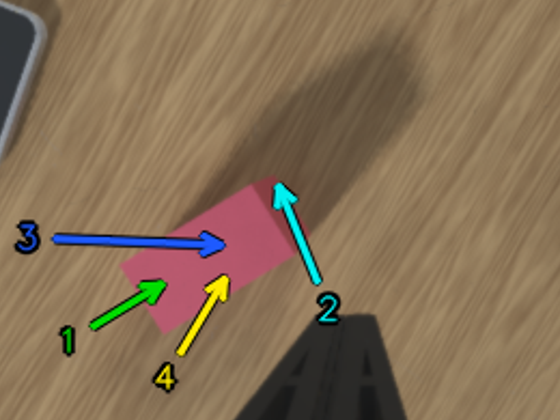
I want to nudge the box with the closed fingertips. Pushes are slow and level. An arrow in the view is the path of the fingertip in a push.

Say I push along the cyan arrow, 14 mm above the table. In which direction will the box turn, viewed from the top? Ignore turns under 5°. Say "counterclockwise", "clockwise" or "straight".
counterclockwise
